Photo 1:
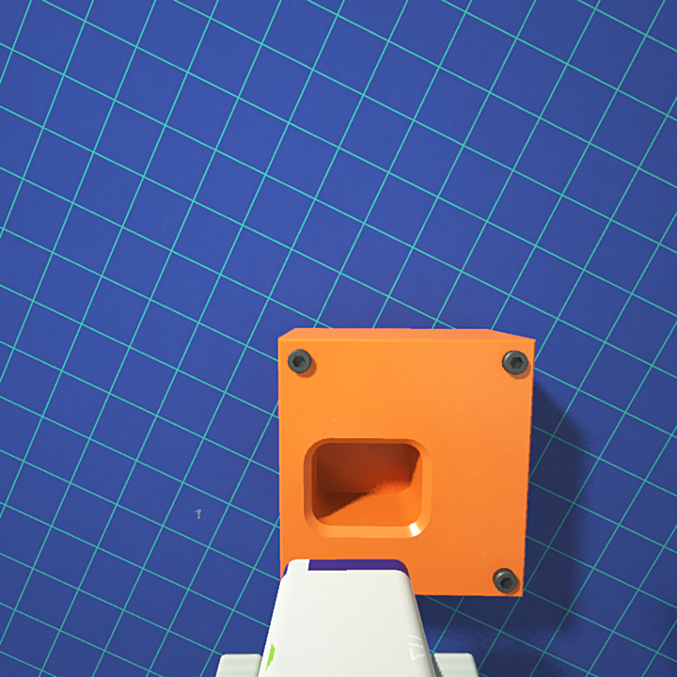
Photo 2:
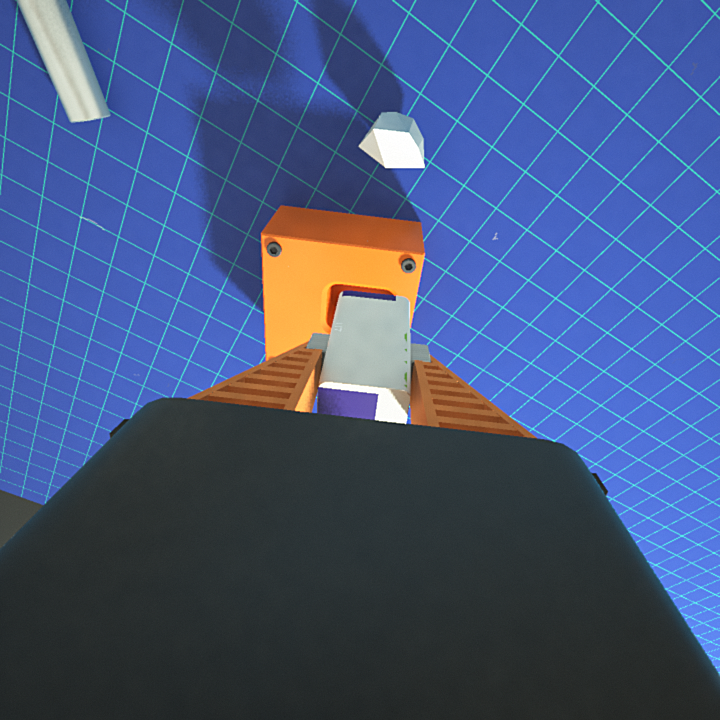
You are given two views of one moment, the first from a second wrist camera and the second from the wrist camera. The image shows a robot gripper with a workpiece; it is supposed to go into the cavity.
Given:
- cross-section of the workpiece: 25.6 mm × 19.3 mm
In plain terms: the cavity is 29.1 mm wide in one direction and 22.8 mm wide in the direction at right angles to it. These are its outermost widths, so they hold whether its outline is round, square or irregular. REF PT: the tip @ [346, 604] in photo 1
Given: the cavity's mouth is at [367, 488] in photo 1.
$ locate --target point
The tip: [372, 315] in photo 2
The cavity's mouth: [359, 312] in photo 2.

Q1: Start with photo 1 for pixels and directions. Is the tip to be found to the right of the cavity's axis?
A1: no
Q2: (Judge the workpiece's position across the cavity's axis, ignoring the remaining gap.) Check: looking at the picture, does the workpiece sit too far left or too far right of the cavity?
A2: Too far left
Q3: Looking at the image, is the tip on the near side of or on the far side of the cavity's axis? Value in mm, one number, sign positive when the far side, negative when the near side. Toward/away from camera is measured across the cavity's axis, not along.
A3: 13.0
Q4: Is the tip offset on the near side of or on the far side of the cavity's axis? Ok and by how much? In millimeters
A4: 13.0 mm to the far side
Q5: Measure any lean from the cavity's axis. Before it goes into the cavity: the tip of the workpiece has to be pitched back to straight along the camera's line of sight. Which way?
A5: Toward the lens
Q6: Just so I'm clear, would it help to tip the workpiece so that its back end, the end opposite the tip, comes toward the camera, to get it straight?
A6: No
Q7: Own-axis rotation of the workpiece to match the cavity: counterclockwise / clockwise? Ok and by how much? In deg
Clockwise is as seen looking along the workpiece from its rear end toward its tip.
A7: 1° clockwise
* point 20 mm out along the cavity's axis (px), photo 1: [372, 531]
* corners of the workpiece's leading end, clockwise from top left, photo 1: [282, 559], [408, 558], [409, 650], [284, 650]
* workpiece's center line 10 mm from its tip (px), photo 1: [346, 642]
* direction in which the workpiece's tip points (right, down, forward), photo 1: [0.01, -0.04, 1.00]
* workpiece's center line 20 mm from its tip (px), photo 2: [369, 348]
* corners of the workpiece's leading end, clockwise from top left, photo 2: [339, 288], [411, 296], [403, 340], [337, 333]
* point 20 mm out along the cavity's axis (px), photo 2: [355, 338]
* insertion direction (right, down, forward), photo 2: [0.07, -0.59, 0.81]
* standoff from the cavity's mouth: 24.1 mm
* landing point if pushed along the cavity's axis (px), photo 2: [375, 286]
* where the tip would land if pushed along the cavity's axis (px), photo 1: [345, 537]
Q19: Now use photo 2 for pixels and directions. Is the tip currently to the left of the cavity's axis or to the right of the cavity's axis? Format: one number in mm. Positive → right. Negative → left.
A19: 5.4
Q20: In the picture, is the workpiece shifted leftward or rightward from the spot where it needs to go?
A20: It's shifted rightward.
